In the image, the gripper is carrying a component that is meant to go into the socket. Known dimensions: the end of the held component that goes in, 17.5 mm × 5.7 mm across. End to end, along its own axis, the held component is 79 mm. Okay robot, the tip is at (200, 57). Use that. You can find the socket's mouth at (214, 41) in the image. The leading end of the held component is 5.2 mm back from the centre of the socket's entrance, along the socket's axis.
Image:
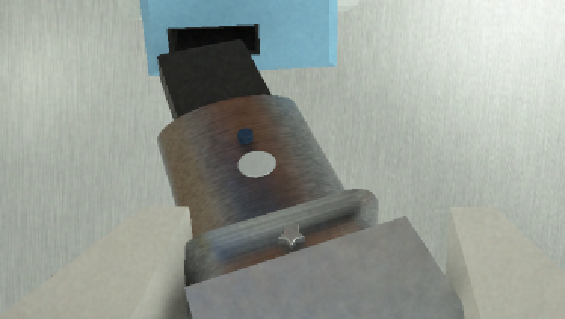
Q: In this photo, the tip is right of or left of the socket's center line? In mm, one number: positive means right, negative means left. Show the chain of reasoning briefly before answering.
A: Tip at (200, 57), socket at (214, 41)
Gap along the axis ≈ 5.2 mm
Pushed straight in, it lands at (202, 46)
Its miss has a component of 11.4 px left
Scale that way ≈ 4.75 px/mm
Offset = 11.4 / 4.75 = 2.4 mm
Final answer: -2.4

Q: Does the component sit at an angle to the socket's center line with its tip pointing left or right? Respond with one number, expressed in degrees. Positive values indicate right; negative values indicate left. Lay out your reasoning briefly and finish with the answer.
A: Tip at (200, 57)
50 mm back along its center line: (276, 231)
If it were straight, that would be at (178, 222)
The difference has a component of 99.4 px right
At about 6.87 px/mm, that's 99.4 / 6.87 = 14.5 mm
Its rear end leans asin(14.5 / 50) = 17° that way, so its tip points left
Final answer: -17

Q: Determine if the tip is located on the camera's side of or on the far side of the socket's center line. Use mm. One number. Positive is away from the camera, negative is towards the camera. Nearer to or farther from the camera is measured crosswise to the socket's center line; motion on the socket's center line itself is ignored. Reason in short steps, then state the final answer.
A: Tip at (200, 57), socket at (214, 41)
Gap along the axis ≈ 5.2 mm
Pushed straight in, it lands at (202, 46)
Its miss has a component of 5.9 px away from the camera
Scale that way ≈ 4.16 px/mm
Offset = 5.9 / 4.16 = 1.4 mm
Final answer: +1.4

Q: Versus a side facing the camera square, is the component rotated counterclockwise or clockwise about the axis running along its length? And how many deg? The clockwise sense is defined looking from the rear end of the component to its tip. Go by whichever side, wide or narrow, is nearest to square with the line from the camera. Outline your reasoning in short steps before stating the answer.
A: Across its tip, its midline runs from (160, 66) to (239, 49)
Square to the camera, that would run from (162, 74) to (238, 41)
So it's rolled about 15° clockwise
Final answer: 15° clockwise

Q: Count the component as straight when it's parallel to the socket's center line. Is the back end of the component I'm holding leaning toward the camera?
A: No.

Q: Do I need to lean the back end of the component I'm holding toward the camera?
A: Yes.

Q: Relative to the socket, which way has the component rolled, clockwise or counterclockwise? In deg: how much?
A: 1° counterclockwise
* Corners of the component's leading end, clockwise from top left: (158, 55), (239, 39), (240, 60), (161, 76)
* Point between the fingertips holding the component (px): (320, 250)
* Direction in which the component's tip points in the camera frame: [-0.41, -0.47, 0.78]
